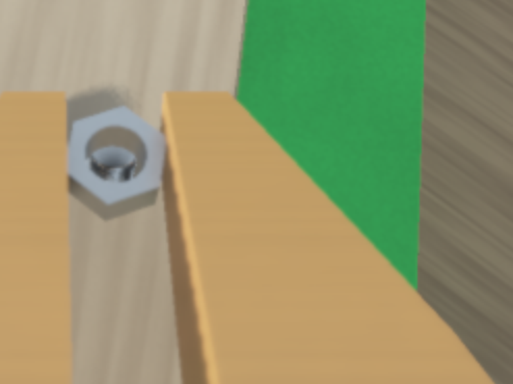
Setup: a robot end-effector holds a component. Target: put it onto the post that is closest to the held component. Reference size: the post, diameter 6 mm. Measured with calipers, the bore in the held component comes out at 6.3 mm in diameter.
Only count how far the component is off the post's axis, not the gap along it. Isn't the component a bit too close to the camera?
Yes
